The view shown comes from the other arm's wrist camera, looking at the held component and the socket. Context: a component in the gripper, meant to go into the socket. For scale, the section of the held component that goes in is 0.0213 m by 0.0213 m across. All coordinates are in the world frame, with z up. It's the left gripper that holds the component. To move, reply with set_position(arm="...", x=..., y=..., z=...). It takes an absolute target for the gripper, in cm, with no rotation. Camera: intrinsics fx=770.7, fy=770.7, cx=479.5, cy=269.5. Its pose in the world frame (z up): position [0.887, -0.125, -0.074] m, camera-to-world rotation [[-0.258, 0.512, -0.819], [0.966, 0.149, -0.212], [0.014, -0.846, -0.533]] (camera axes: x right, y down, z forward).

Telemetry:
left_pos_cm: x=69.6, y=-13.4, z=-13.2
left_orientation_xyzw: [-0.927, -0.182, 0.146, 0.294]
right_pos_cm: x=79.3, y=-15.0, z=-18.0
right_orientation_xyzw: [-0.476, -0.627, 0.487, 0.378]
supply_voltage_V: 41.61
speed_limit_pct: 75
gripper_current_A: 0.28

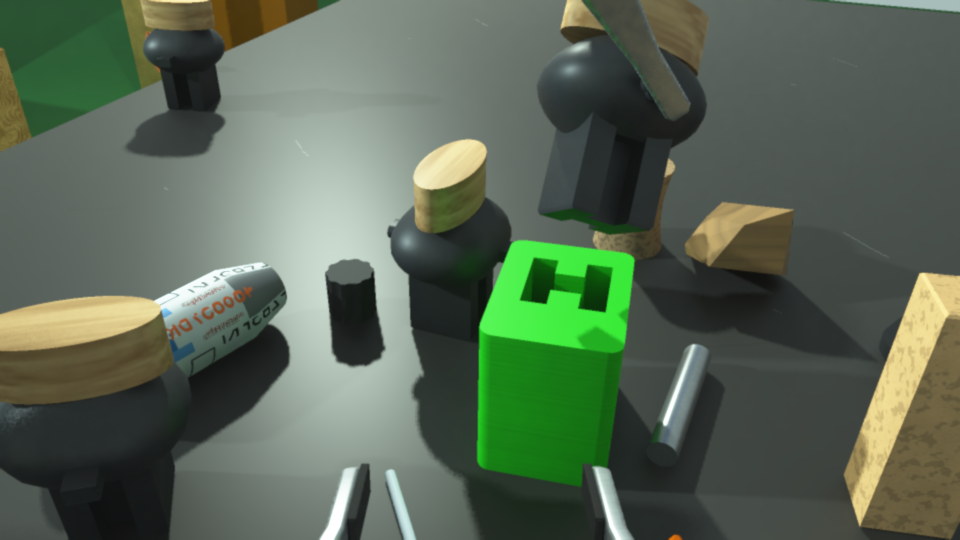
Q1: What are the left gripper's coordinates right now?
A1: x=69.6, y=-13.4, z=-13.2
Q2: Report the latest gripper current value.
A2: 0.28 A
